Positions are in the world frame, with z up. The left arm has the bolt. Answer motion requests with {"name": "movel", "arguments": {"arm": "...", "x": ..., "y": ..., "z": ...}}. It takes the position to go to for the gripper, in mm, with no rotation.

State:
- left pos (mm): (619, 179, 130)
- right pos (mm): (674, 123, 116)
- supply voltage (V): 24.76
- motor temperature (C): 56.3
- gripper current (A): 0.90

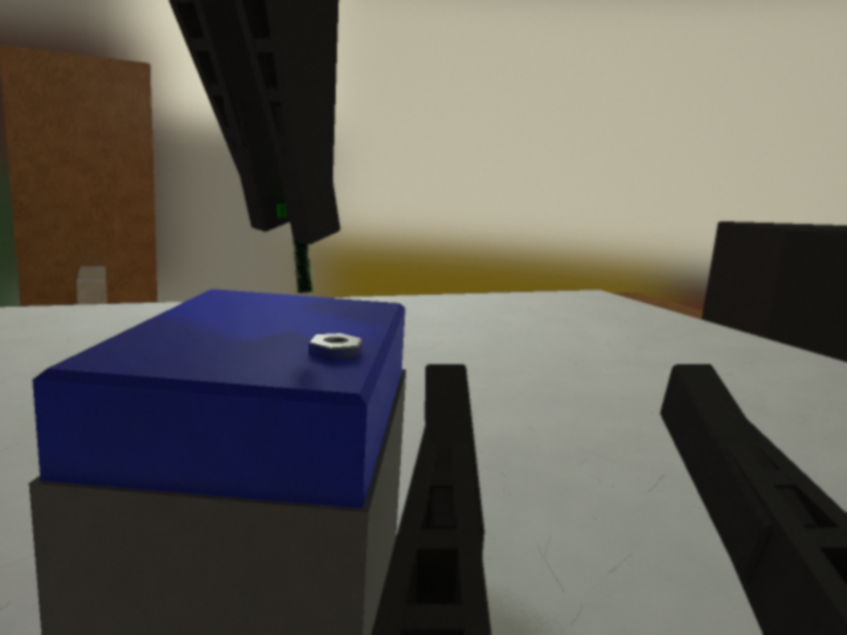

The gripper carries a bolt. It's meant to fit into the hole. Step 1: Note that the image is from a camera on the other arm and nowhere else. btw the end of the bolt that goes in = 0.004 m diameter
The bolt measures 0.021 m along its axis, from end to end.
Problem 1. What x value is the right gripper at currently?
674 mm
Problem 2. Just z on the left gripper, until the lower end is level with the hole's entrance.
{"name": "movel", "arguments": {"arm": "left", "x": 619, "y": 179, "z": 121}}
